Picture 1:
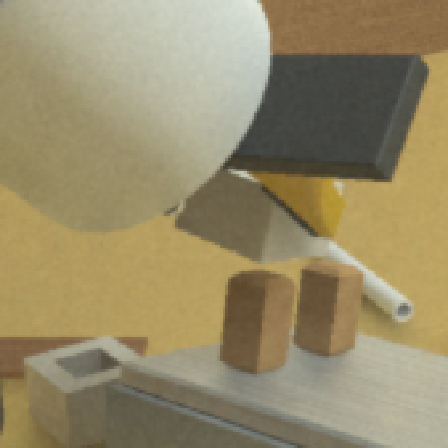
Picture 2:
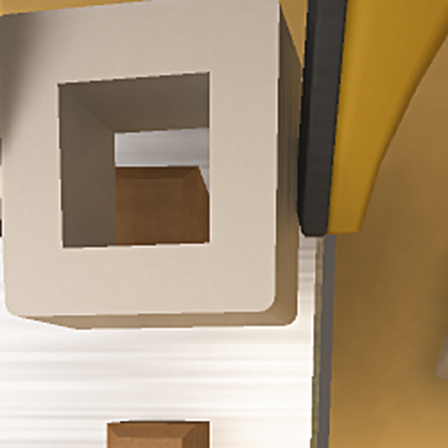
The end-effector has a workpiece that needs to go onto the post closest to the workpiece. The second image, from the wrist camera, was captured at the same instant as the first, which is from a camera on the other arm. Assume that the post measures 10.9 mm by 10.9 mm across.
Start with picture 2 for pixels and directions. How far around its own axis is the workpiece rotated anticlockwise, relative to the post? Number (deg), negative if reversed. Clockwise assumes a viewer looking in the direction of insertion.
0

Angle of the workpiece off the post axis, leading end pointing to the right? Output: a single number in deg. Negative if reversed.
8
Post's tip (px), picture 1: (262, 274)
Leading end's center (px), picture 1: (250, 241)
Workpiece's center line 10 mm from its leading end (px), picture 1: (260, 198)
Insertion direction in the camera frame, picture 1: [-0.10, 0.97, 0.21]
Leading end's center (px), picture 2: (178, 201)
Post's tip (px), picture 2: (148, 215)
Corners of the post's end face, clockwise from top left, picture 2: (114, 179), (182, 178), (182, 251), (115, 251)
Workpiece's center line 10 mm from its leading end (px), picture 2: (153, 179)
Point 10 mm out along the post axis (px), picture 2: (134, 196)
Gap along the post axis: 0.007 m
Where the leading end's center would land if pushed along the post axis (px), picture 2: (185, 213)
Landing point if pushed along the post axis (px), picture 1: (247, 270)

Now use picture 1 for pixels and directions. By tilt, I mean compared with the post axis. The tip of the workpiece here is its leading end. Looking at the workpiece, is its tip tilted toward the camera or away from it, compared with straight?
away

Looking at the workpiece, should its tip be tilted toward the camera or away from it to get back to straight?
toward
